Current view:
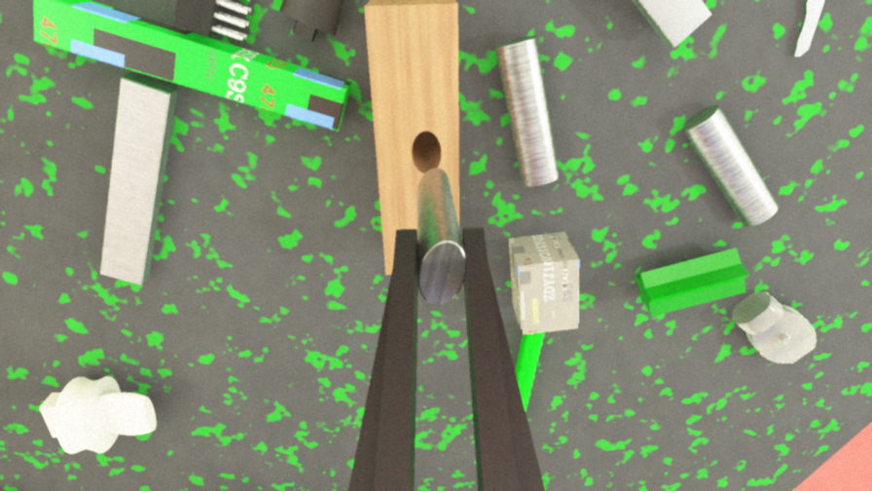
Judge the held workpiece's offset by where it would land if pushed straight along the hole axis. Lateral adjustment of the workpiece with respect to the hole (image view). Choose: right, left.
Left
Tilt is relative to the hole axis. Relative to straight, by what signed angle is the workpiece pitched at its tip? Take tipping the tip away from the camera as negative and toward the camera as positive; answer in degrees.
-5°
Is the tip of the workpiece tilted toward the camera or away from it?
away
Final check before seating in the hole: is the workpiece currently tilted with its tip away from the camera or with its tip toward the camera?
It is tilted with its tip 5° away from the camera.
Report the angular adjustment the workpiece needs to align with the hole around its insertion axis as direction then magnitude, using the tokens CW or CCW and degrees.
CCW 14
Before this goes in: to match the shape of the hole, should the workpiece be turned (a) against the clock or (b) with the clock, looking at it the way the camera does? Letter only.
a
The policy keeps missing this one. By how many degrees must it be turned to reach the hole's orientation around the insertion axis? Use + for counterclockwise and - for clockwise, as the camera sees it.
14°
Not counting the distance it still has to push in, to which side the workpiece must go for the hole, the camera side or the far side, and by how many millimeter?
To the camera side, 2 mm.
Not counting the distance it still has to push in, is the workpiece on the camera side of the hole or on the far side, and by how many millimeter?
On the far side, 2 mm.
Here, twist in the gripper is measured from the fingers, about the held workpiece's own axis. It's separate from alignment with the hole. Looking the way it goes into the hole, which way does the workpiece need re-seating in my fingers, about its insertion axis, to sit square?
Counterclockwise
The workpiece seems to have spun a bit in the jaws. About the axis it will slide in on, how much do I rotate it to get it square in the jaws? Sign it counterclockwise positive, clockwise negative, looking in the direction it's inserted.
14°
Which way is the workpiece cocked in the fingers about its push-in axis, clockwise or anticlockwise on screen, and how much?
clockwise, 14°
